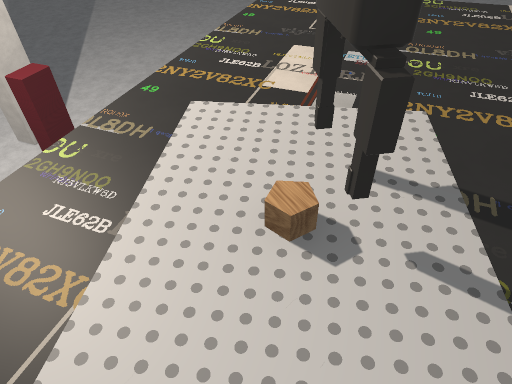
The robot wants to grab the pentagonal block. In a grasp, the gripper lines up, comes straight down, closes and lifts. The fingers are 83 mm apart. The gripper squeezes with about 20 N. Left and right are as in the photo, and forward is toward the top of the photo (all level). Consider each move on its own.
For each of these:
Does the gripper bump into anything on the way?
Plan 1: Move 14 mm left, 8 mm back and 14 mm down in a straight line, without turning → No
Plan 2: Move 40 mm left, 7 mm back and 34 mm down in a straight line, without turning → Yes
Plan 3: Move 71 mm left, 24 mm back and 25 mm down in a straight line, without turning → Yes
